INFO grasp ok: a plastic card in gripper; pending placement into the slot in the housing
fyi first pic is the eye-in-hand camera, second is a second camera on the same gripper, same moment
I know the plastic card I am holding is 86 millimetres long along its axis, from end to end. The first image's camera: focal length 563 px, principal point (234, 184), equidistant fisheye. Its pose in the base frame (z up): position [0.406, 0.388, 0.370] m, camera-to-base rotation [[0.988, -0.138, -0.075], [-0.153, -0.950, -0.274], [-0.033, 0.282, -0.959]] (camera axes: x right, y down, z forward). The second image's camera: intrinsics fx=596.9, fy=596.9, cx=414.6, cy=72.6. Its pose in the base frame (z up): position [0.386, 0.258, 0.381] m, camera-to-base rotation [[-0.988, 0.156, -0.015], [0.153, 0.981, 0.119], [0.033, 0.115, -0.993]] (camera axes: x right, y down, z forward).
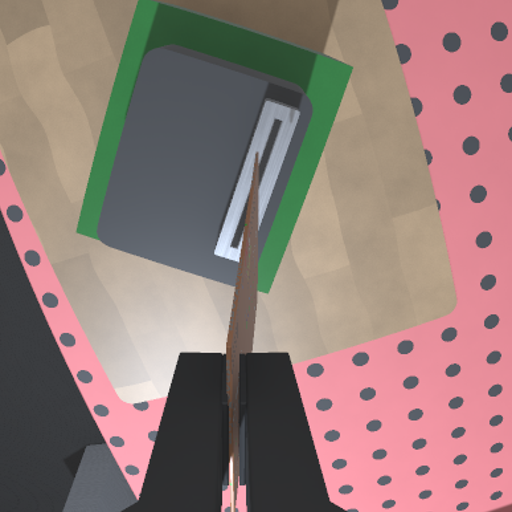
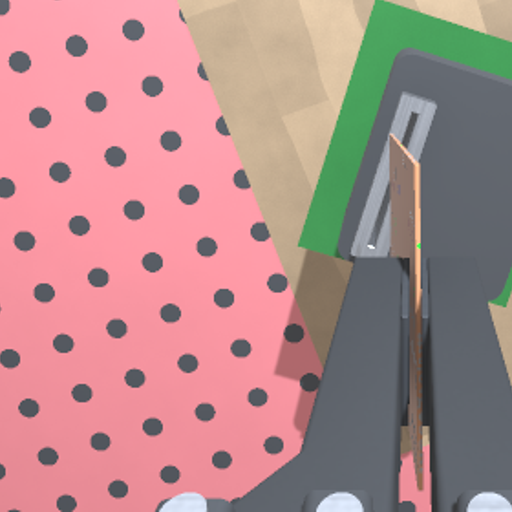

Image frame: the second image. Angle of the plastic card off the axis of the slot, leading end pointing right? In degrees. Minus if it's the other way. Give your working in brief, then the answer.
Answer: Leading end at (391, 220)
50 mm back along its center line: (403, 265)
If it were straight, that would be at (390, 299)
The difference has a component of 12.4 px right
At about 4.39 px/mm, that's 12.4 / 4.39 = 2.8 mm
Its back end leans asin(2.8 / 50) = 3° that way, so its leading end points left
Answer: -3
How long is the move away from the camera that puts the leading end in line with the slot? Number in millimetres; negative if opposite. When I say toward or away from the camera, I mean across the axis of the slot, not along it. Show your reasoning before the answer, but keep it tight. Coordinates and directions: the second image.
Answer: The second image: leading end at (391, 220), slot at (393, 180)
The first image: leading end at (256, 230), slot at (255, 185)
Let g be the gap along the axis, d the offset away from the second image's camera, and s the offset to the right in the second image
s ≈ -0.3 mm
In the second image it looks 12.2 mm out along the axis: 0.29 g + 0.96 d = 12.2
In the first image it looks 14.4 mm out along the axis: 0.28 g - 0.96 d - 0.04 s = 14.4
Solving: g = 46.6 mm, d = -1.4 mm
Answer: 1.4
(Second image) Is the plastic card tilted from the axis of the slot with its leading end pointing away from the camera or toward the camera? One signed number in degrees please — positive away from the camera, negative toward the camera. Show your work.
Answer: Leading end at (391, 220)
50 mm back along its center line: (403, 265)
If it were straight, that would be at (390, 299)
The difference has a component of 32.2 px toward the camera
At about 4.18 px/mm, that's 32.2 / 4.18 = 7.7 mm
Its back end leans asin(7.7 / 50) = 9° that way, so its leading end points away from the camera
Answer: 9
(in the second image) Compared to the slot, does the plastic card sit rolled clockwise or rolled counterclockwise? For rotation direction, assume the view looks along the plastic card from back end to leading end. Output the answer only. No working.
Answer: Counterclockwise
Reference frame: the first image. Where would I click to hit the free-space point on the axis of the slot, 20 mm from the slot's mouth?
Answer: (255, 201)
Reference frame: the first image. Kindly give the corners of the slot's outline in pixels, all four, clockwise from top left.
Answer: (275, 118), (281, 120), (237, 248), (230, 246)
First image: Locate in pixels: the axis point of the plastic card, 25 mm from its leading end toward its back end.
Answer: (251, 274)
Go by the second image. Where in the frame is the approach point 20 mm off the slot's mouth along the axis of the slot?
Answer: (392, 197)
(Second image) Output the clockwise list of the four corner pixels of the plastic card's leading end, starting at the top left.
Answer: (389, 137), (392, 137), (393, 303), (391, 303)
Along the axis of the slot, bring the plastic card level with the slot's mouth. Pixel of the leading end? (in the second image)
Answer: (392, 177)
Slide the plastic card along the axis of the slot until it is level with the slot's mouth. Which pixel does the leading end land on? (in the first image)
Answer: (256, 188)
